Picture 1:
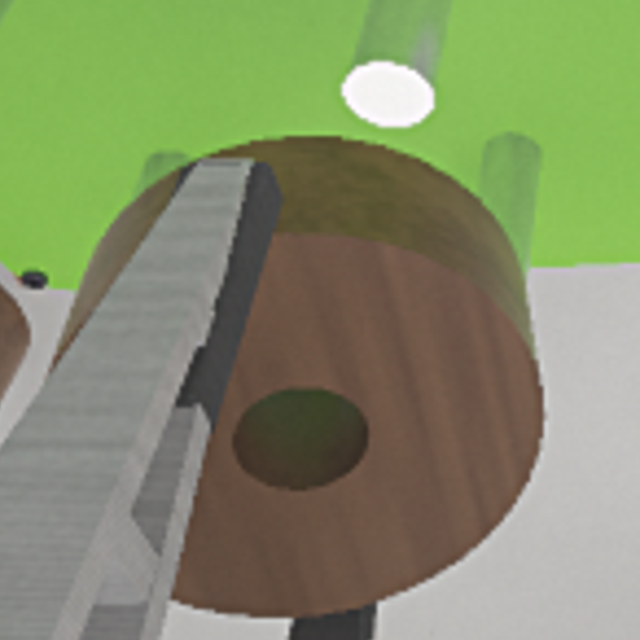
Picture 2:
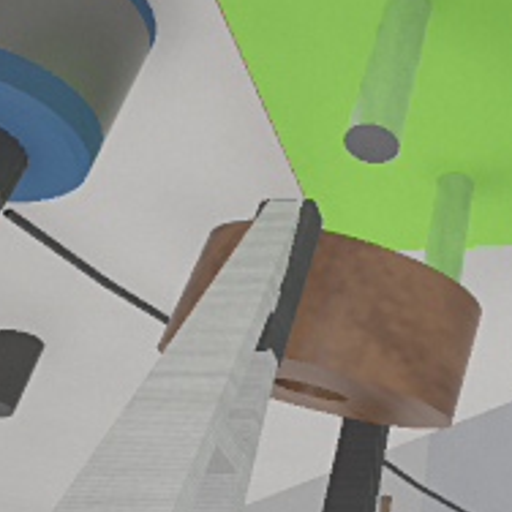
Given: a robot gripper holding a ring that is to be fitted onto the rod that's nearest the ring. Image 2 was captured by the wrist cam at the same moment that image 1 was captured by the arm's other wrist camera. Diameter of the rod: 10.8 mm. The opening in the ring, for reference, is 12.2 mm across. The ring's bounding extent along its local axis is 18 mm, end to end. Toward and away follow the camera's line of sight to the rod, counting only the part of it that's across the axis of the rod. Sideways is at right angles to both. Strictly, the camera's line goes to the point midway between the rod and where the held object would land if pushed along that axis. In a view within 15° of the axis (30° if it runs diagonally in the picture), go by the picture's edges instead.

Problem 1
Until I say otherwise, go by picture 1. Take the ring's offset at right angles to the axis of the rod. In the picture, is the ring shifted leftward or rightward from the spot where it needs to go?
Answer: It's shifted leftward.
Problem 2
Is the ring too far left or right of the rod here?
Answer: left
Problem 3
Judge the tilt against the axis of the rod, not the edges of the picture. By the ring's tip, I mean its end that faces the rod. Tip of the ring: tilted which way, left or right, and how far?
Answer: 6° to the left
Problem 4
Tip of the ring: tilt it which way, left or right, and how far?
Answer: 6° to the right
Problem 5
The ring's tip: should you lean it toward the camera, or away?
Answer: toward
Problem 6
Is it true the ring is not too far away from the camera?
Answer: No
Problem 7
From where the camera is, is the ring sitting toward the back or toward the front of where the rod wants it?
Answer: back
